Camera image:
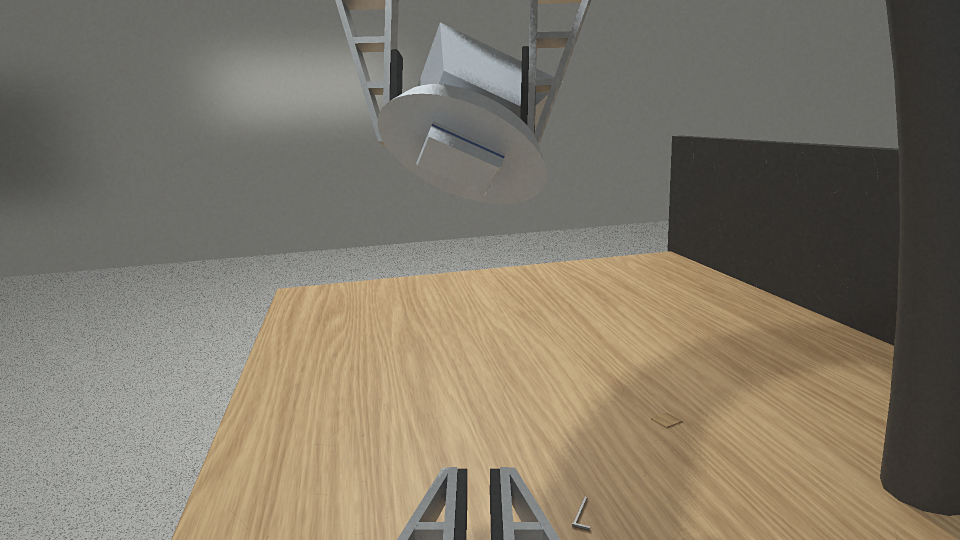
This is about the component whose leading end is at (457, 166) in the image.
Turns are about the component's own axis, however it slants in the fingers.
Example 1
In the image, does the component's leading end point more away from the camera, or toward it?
Toward
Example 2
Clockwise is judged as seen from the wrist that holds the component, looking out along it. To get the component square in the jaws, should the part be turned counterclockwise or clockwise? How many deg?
Clockwise, 26°
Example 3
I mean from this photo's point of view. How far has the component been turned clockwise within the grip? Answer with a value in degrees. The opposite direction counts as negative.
+26
